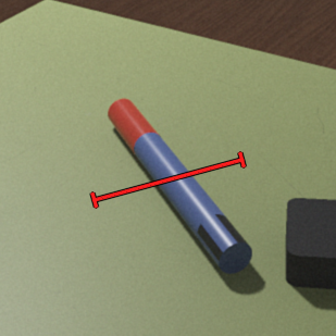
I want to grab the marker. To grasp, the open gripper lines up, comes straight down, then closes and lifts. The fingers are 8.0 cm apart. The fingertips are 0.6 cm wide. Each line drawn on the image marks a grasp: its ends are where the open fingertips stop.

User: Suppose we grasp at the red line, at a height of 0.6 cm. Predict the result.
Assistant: It's held firmly, and lifts cleanly.
